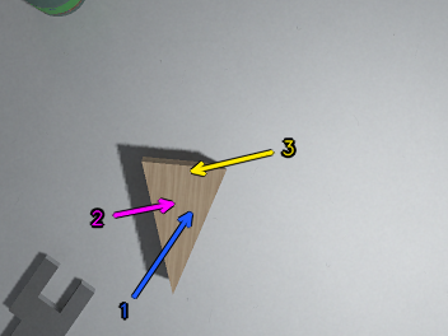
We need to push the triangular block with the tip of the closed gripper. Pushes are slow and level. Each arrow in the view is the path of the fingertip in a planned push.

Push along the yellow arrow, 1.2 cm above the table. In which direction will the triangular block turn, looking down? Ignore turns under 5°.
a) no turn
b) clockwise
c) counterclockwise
c
